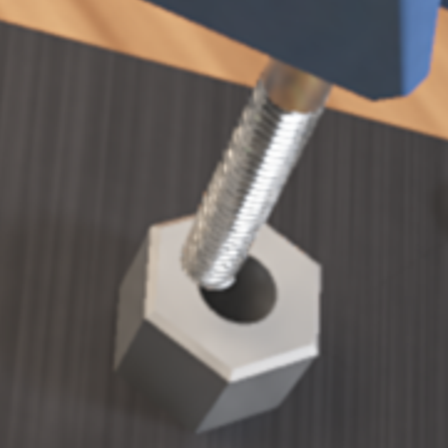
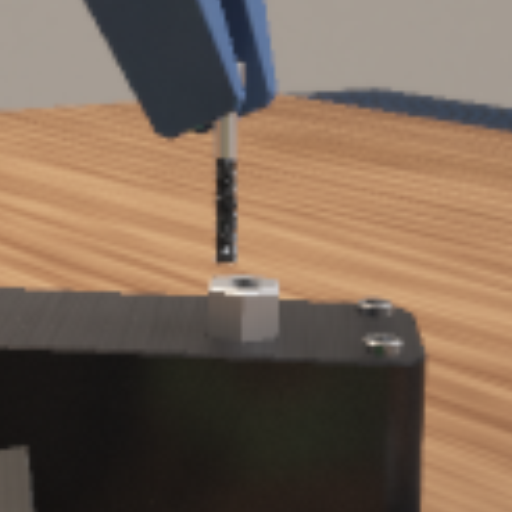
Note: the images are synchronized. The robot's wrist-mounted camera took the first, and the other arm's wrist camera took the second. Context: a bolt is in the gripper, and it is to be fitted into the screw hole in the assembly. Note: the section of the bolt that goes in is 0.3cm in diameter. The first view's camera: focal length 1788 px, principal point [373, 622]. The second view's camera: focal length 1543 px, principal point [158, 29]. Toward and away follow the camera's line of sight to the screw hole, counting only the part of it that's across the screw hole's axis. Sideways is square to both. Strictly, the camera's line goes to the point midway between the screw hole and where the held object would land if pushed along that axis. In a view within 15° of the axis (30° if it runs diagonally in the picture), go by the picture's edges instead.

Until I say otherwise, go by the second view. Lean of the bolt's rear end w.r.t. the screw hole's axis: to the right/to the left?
left

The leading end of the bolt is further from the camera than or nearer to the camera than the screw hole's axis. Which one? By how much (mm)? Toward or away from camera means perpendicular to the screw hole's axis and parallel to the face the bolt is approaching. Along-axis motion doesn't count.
nearer, 0.9 mm

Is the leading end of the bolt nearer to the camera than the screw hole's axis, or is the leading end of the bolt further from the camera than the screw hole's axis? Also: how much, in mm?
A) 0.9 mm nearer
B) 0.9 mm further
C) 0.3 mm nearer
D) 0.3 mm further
A

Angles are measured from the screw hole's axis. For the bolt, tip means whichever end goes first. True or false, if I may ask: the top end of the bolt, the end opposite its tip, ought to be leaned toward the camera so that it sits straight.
True

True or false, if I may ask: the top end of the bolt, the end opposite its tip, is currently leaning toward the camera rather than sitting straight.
False

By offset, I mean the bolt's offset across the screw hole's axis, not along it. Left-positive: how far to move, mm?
-2.4 mm

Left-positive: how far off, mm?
2.4 mm

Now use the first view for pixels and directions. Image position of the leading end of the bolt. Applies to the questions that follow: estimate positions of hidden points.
[207, 263]

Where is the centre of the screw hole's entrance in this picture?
[237, 286]

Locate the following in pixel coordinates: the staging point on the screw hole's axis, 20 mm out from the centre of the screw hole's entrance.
[389, 43]

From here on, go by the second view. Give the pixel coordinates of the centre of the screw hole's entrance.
[244, 283]

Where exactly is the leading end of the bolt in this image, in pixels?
[226, 262]

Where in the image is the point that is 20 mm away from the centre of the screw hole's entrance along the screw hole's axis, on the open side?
[248, 130]

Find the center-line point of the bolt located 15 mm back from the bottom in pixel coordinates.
[225, 146]

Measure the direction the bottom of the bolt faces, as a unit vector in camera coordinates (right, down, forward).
[0.01, 1.00, 0.03]

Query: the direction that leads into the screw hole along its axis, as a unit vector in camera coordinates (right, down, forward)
[-0.02, 1.00, 0.08]

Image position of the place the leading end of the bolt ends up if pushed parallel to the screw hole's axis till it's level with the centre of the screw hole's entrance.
[225, 283]

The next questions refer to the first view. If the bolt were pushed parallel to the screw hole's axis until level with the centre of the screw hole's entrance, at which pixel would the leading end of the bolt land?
[190, 292]

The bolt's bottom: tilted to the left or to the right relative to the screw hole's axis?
right

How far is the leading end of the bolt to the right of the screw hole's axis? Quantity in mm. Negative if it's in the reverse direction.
-1.8

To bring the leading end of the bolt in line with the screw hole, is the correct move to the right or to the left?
right
